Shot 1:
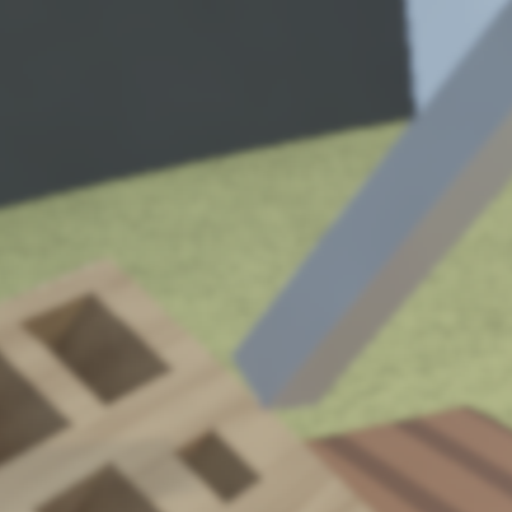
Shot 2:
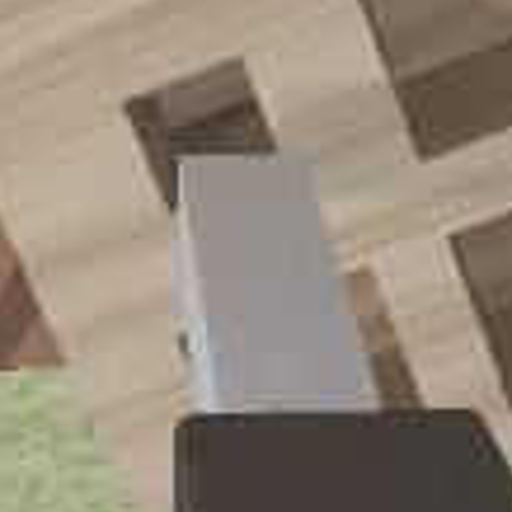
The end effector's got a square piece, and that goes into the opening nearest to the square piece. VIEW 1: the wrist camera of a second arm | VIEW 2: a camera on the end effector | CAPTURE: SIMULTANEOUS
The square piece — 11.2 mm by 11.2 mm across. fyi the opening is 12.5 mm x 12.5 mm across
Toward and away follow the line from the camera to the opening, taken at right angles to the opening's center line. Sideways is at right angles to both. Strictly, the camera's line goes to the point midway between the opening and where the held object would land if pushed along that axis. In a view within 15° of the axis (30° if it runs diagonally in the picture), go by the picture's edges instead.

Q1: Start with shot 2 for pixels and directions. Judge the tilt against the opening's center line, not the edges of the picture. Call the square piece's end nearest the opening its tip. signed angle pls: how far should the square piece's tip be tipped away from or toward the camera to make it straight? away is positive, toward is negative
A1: -2°
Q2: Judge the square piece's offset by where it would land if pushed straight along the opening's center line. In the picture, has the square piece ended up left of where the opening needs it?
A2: No
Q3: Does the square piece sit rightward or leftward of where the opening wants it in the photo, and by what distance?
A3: Rightward, 3 mm
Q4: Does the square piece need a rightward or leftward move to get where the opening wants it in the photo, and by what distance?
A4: Leftward, 3 mm
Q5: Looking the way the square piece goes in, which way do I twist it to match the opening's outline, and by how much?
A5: Counterclockwise, 22°
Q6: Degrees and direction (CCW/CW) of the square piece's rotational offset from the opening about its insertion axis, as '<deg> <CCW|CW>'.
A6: 22 CW
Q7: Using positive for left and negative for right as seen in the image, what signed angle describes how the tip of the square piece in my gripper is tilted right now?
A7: 3°
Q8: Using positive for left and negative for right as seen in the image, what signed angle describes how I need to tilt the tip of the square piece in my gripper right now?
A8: -3°
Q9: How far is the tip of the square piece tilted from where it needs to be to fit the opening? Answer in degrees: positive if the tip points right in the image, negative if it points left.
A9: -3°
